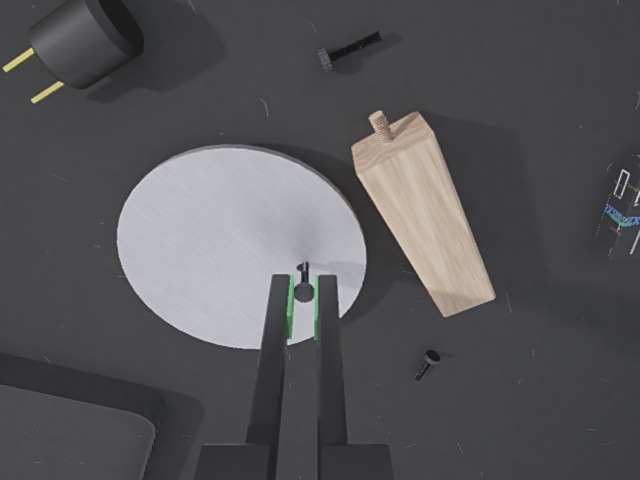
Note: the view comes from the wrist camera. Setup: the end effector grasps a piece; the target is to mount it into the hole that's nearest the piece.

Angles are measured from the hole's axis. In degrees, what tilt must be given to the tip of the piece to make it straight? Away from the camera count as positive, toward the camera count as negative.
-2.4°
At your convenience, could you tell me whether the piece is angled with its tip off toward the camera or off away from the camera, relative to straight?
Away
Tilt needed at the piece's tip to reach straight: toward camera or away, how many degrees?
Toward, 2.4°
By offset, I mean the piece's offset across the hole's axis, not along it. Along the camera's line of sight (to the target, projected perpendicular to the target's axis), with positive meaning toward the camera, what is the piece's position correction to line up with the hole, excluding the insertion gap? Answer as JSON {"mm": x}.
{"mm": -2.7}
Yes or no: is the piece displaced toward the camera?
Yes
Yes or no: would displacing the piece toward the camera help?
No
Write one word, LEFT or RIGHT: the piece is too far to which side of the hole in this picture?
RIGHT
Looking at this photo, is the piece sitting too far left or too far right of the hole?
It's sitting too far right.
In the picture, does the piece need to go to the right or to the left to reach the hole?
It needs to go to the left.
